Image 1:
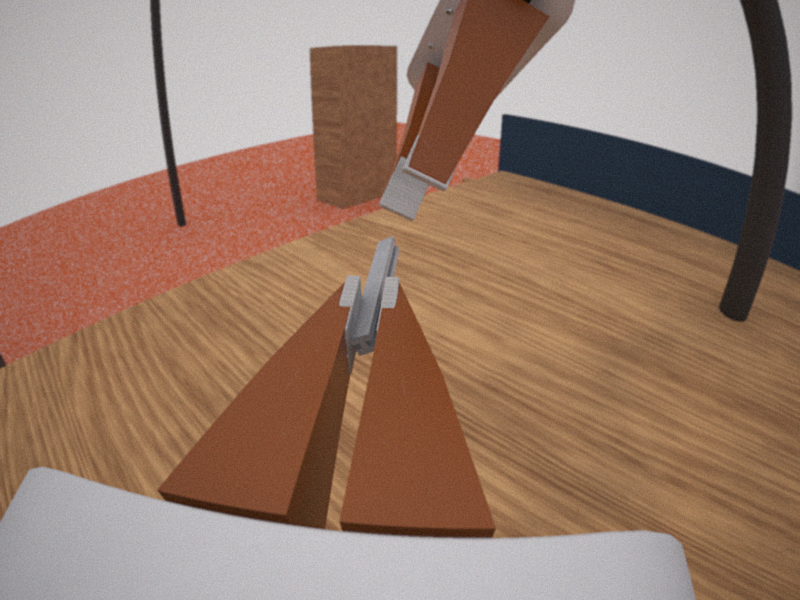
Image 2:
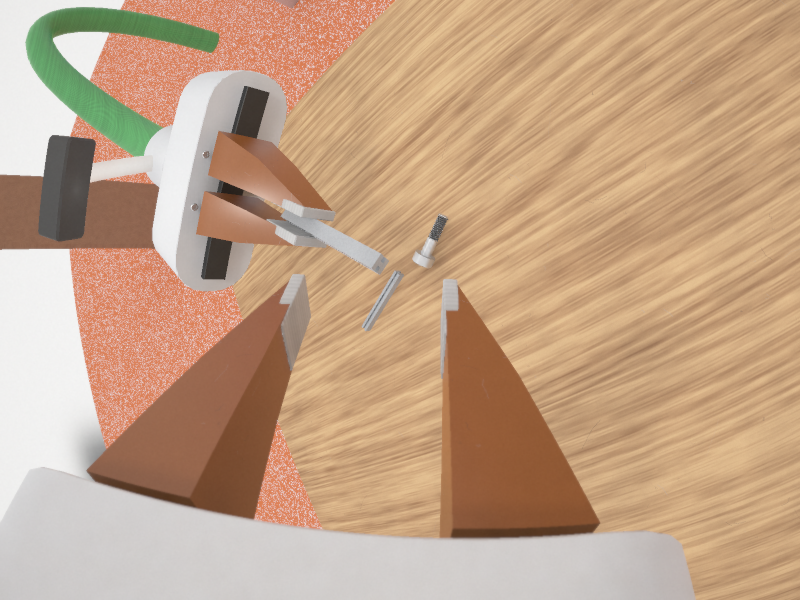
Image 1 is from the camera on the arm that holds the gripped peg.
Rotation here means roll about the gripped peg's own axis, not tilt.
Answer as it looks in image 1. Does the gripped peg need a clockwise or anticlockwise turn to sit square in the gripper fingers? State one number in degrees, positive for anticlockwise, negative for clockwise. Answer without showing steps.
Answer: -25
